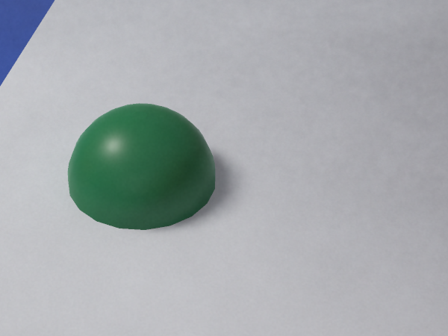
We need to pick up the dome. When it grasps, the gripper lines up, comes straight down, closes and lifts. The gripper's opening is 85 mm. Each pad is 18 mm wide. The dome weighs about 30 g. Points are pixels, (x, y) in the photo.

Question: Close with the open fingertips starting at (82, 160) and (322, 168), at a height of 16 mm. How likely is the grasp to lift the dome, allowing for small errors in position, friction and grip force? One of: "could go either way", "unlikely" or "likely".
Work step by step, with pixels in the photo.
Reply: Way in: a finger hits the dome at (83, 140).
Answer: unlikely
